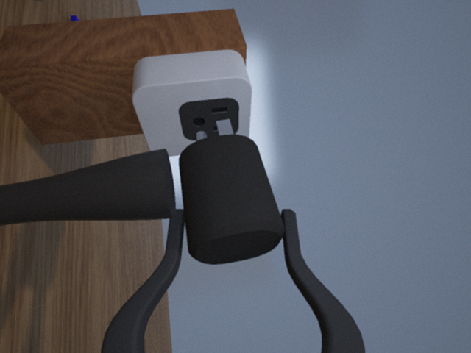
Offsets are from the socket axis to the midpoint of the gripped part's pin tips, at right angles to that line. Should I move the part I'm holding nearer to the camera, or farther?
I should move it farther.
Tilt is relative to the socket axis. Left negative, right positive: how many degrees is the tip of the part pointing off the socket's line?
-2°
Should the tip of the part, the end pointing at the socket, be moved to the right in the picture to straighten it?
Yes
